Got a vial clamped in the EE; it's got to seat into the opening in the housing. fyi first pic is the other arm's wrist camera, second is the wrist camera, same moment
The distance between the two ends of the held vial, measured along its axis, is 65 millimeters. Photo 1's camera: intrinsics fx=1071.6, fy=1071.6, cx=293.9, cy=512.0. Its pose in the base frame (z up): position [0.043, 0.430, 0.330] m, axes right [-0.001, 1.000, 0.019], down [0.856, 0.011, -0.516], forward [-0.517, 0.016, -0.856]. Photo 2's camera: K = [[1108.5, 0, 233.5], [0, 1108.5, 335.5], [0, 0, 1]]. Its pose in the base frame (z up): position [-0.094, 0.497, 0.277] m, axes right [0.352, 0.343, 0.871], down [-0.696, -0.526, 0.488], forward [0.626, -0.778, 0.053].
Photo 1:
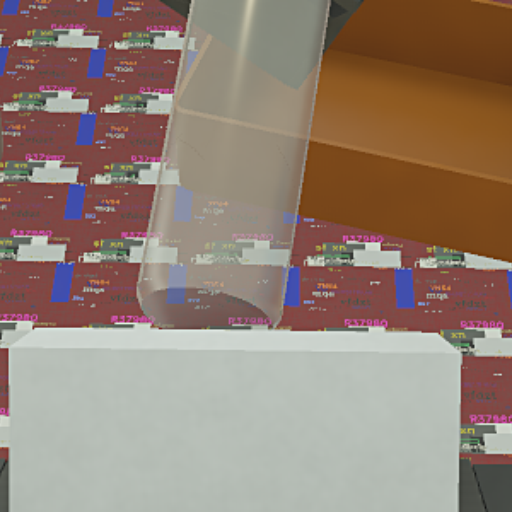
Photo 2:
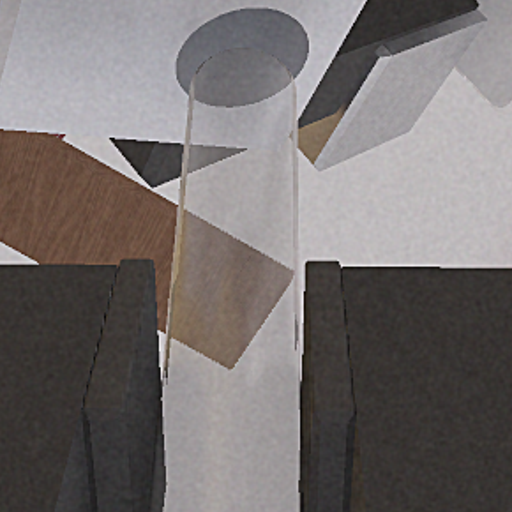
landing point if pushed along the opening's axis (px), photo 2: [239, 76]
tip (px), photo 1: [207, 317]
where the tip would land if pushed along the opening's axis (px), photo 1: [206, 341]
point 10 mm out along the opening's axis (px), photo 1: [239, 202]
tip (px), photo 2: [243, 89]
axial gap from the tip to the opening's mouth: 1.7 mm

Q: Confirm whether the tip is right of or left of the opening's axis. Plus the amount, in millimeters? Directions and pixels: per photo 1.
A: left, 2.3 mm

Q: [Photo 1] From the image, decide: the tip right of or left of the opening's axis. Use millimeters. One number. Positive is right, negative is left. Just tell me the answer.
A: -2.3
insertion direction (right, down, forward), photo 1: [-0.01, 1.00, 0.06]
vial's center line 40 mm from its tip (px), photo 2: [230, 404]
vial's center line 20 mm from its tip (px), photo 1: [248, 76]
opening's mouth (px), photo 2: [242, 60]
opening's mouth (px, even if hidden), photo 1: [238, 342]
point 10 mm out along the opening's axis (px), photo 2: [265, 138]
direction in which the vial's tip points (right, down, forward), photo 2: [0.03, -0.73, 0.68]

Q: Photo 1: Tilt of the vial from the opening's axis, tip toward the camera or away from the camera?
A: toward

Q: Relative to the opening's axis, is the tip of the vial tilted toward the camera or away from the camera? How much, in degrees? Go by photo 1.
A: toward, 17 deg

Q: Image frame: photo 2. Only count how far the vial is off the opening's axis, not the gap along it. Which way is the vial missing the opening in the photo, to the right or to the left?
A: It's missing it to the left.

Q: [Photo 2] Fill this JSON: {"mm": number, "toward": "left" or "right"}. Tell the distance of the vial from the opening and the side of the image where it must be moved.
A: {"mm": 0.7, "toward": "right"}

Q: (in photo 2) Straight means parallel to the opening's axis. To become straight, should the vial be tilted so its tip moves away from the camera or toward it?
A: It should be tilted so its tip moves toward the camera.
